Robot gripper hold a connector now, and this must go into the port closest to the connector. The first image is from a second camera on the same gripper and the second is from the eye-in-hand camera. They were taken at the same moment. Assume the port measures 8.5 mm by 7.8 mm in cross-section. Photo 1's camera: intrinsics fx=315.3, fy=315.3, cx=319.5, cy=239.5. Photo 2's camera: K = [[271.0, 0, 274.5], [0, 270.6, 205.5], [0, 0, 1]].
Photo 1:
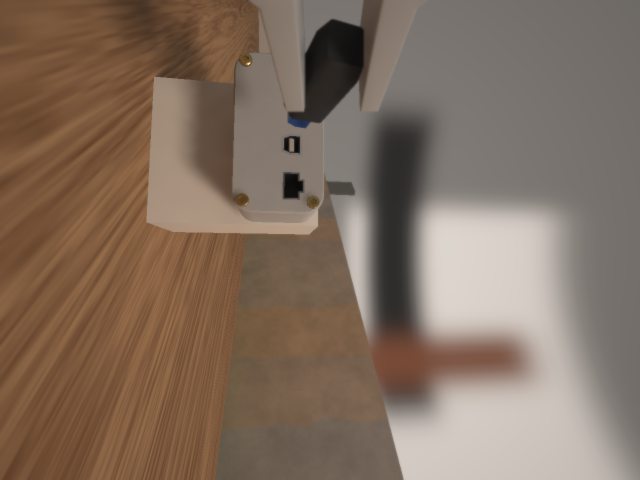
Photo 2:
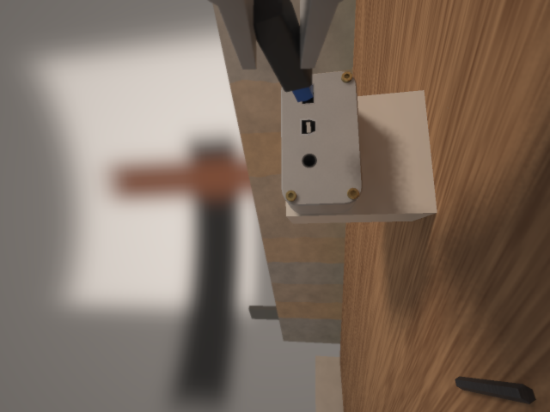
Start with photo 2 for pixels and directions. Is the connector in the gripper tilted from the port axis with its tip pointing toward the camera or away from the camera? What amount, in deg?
toward, 4°
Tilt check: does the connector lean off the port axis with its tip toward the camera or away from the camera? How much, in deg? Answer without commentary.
toward, 4°
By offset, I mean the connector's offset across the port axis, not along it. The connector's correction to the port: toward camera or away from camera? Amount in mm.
Toward camera, 1 mm.
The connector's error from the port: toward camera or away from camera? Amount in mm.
Away from camera, 1 mm.
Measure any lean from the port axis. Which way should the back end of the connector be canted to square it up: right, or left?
It should be canted right.
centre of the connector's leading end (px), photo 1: (296, 117)
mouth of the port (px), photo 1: (291, 144)
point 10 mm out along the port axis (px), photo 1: (293, 135)
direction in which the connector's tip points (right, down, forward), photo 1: [-0.34, 0.03, 0.94]
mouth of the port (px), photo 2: (308, 126)
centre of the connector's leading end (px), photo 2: (305, 93)
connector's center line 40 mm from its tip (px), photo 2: (274, 22)
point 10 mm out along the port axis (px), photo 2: (307, 118)
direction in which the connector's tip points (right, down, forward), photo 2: [0.36, 0.21, 0.91]
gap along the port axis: 31 mm
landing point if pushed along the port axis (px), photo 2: (308, 124)
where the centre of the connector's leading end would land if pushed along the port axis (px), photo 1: (291, 147)
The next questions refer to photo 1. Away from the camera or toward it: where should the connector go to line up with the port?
Away from it
